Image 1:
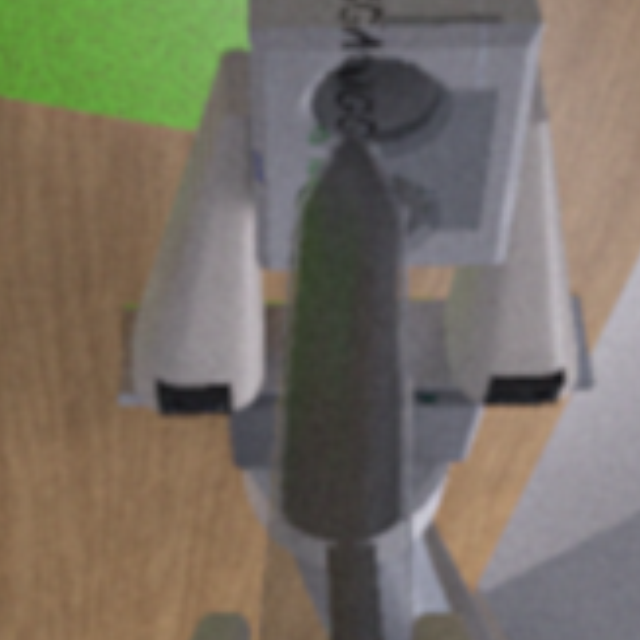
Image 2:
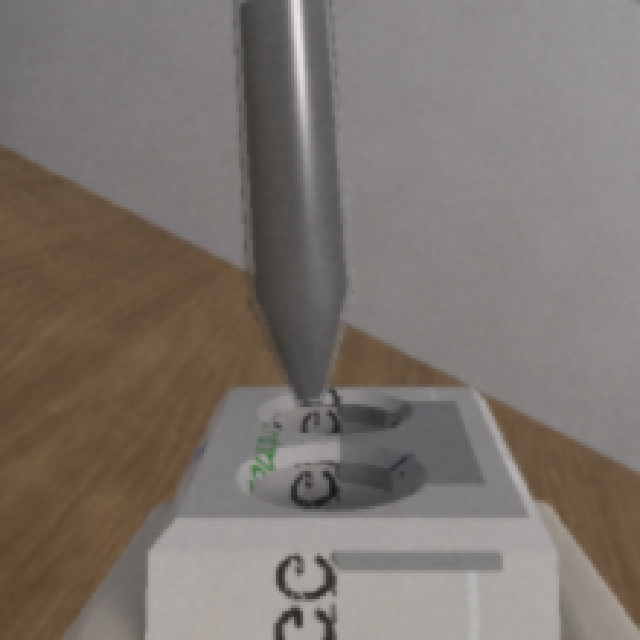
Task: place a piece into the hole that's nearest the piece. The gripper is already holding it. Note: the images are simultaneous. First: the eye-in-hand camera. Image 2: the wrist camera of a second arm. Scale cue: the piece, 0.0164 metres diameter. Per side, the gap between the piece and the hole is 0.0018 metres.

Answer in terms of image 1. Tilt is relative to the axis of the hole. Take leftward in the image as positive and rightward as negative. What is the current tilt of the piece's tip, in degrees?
-4.2°
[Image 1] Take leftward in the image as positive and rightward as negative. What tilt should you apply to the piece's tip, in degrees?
4.2°
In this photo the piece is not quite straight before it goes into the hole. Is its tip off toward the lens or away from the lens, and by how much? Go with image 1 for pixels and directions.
Away from the lens, 7.3°
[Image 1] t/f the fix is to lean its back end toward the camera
false
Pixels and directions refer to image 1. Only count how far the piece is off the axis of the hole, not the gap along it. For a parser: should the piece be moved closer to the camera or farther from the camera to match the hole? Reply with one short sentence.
It should be moved closer to the camera.
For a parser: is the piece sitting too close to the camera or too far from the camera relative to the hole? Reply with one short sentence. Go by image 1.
It is too far from the camera.
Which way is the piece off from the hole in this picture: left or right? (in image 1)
left
